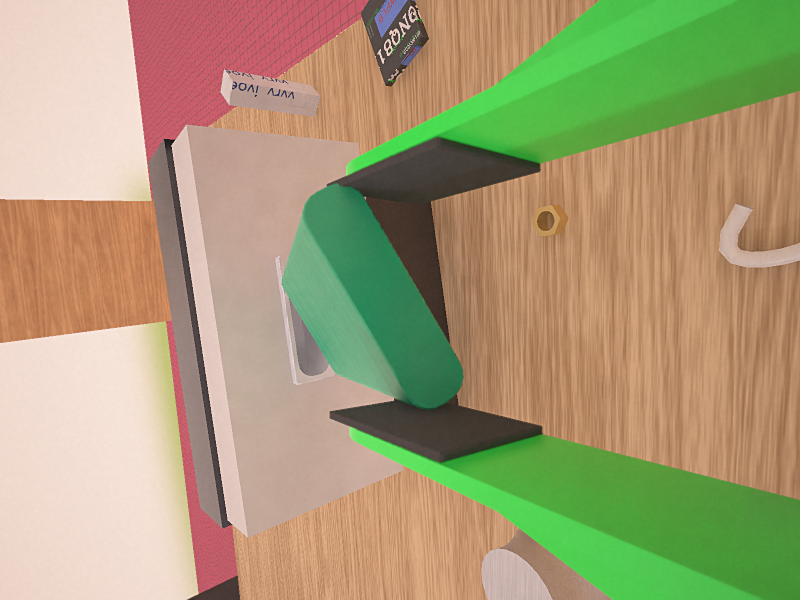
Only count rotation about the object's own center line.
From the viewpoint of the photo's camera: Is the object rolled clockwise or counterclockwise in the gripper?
counterclockwise
